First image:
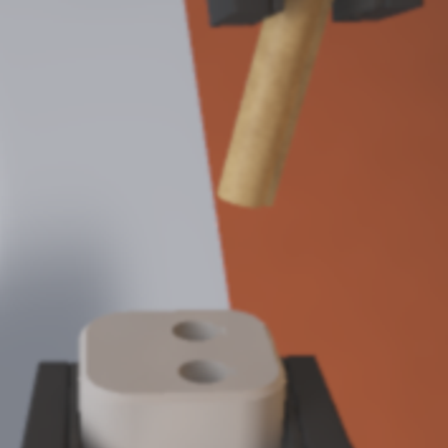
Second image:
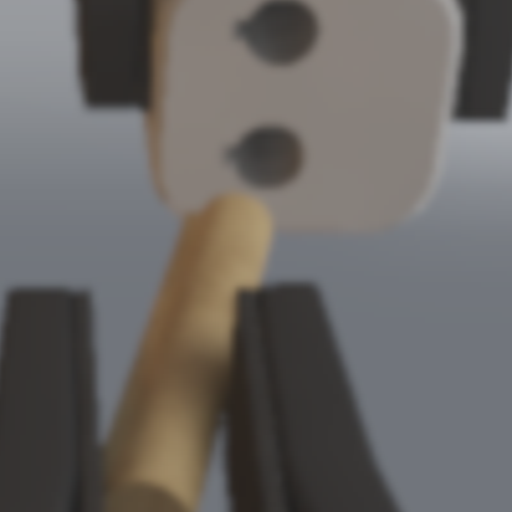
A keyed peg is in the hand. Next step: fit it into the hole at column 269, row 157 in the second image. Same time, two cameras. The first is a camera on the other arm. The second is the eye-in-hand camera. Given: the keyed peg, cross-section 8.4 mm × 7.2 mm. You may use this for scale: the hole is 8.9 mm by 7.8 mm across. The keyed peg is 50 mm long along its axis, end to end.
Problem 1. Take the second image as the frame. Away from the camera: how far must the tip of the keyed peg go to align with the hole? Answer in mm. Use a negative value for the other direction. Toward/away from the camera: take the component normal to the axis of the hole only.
5
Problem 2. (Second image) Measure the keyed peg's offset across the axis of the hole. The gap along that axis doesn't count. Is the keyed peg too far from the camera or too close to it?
Too close to the camera, by 5 mm.
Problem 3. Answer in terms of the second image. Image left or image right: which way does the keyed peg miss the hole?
Image left
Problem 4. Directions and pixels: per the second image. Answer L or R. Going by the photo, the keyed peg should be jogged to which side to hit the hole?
R
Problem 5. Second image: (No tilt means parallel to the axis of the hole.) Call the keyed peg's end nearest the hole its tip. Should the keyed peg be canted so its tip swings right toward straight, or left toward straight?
Left
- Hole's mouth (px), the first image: [194, 330]
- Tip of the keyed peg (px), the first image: [240, 198]
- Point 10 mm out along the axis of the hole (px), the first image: [196, 275]
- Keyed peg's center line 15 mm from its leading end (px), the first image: [268, 101]
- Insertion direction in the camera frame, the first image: [0.02, 0.89, 0.46]
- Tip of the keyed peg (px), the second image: [234, 226]
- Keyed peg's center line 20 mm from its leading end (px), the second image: [203, 328]
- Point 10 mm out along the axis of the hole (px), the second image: [279, 197]
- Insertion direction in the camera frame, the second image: [-0.02, -0.48, 0.88]
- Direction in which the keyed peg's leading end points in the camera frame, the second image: [0.21, -0.47, 0.85]
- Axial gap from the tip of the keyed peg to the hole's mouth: 24 mm
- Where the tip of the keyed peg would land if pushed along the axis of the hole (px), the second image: [213, 127]
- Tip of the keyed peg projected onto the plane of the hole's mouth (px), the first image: [235, 338]
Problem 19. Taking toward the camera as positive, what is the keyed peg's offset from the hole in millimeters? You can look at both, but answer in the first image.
3 mm
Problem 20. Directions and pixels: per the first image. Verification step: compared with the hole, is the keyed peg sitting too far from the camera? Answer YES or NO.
NO
